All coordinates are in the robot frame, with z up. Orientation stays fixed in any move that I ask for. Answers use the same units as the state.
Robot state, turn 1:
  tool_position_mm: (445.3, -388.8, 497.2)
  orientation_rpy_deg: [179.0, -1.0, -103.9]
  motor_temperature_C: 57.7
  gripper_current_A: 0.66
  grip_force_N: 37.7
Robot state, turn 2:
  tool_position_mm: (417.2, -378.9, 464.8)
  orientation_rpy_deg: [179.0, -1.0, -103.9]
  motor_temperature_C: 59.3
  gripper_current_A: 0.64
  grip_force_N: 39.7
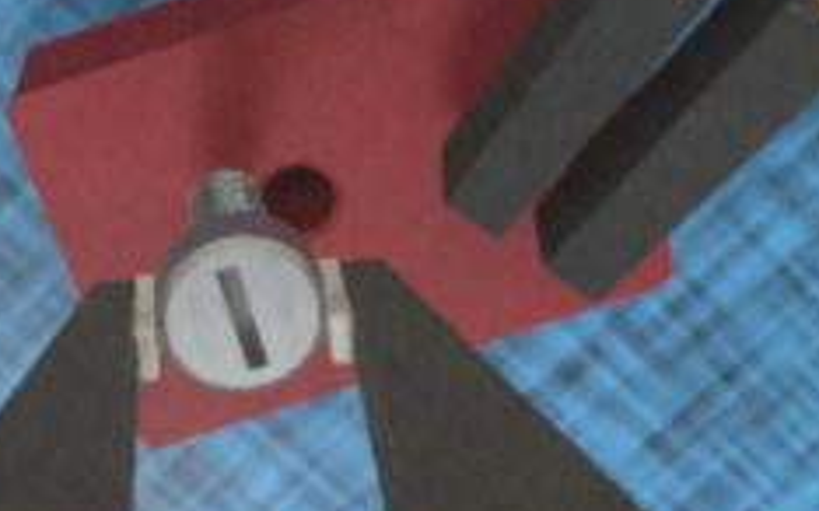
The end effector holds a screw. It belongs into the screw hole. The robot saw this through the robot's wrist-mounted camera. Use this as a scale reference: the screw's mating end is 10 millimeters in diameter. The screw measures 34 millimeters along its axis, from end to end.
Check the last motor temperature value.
59.3 C
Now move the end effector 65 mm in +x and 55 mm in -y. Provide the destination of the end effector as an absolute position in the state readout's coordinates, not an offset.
(482.2, -433.9, 464.8)
